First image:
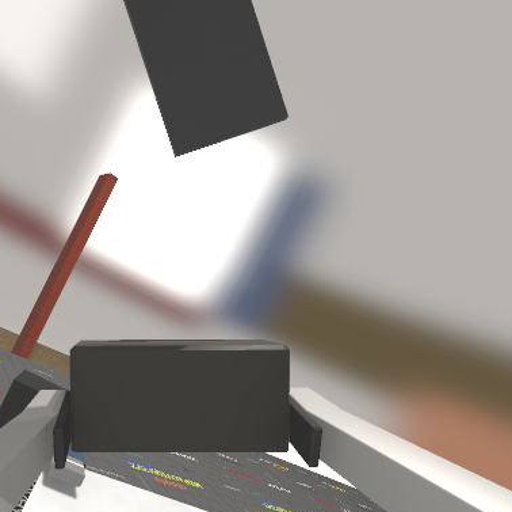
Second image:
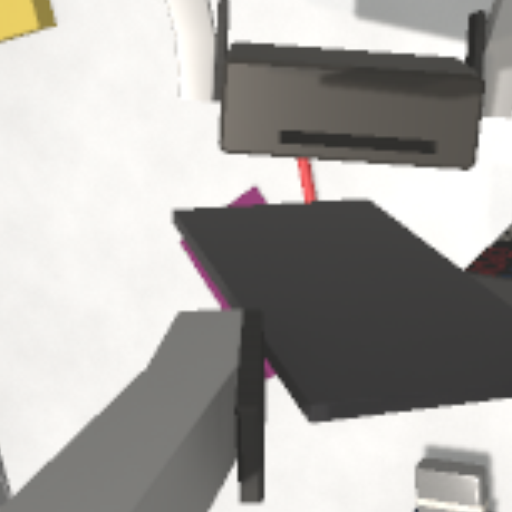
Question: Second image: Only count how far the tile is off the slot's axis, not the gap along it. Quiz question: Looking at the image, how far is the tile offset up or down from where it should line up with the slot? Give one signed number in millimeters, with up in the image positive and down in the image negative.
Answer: +2 mm
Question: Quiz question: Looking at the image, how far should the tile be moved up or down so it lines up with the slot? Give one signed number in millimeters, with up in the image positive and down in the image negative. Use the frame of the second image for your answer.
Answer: -2 mm
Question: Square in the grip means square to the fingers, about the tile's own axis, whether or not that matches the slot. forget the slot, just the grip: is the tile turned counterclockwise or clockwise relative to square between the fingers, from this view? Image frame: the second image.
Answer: clockwise
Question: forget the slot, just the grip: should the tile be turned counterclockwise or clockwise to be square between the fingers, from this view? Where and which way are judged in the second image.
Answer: counterclockwise
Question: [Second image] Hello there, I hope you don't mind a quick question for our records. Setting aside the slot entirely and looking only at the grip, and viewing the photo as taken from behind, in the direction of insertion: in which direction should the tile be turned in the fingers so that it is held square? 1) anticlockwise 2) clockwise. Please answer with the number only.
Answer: 1
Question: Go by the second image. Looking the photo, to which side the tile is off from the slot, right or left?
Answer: Left
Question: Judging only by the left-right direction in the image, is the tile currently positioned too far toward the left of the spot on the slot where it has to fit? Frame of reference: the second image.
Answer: Yes
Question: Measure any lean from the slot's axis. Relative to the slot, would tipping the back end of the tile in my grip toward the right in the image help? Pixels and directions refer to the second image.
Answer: No
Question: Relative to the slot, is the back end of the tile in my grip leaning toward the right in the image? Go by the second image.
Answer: Yes
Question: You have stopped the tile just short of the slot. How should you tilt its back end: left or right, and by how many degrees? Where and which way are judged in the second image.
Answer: Left, 18°
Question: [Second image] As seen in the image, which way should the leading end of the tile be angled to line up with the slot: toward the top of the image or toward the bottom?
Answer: bottom
